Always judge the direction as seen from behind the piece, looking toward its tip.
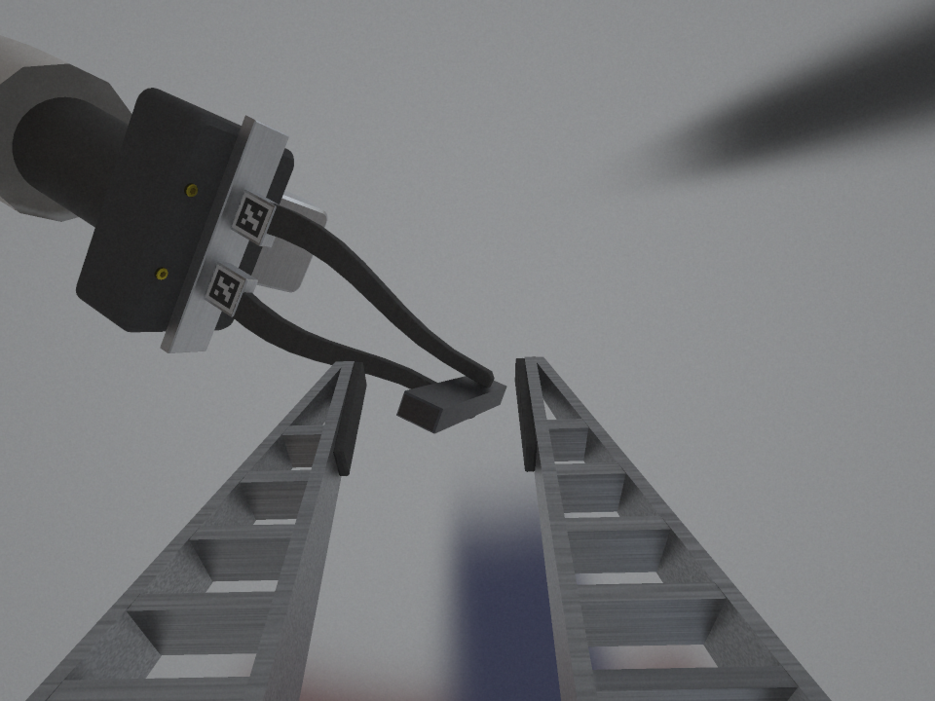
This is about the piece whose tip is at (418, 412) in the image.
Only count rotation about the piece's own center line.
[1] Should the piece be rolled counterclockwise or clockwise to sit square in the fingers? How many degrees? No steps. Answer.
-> Counterclockwise, 7.0°
